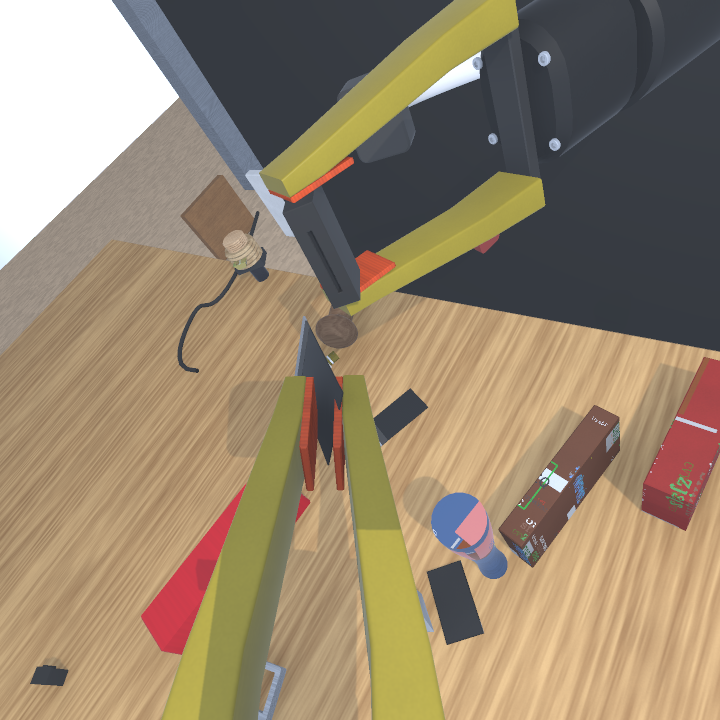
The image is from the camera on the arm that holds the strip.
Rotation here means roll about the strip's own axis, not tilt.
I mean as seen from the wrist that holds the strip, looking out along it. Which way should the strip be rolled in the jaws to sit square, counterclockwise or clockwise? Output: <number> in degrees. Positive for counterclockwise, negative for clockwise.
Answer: 12
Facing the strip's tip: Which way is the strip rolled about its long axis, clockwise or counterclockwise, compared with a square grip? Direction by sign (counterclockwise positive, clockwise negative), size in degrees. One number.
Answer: 12
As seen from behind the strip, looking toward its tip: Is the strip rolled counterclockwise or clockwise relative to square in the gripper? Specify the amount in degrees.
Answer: clockwise, 12 degrees
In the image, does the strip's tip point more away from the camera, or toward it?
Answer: away
